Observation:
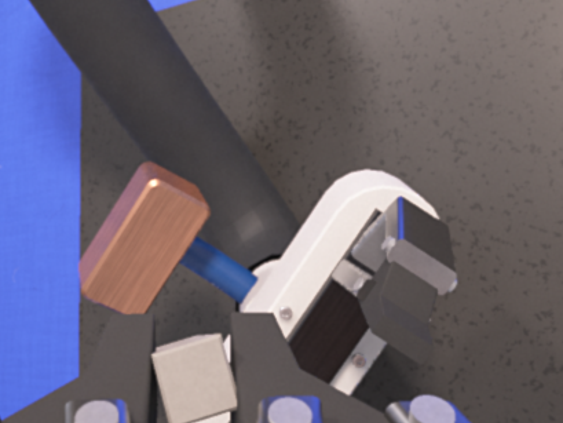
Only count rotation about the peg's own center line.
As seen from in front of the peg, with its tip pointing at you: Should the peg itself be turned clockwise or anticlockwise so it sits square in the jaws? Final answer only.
Anticlockwise

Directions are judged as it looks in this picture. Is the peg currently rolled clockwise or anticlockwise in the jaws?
Anticlockwise

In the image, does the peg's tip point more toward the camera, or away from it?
Away
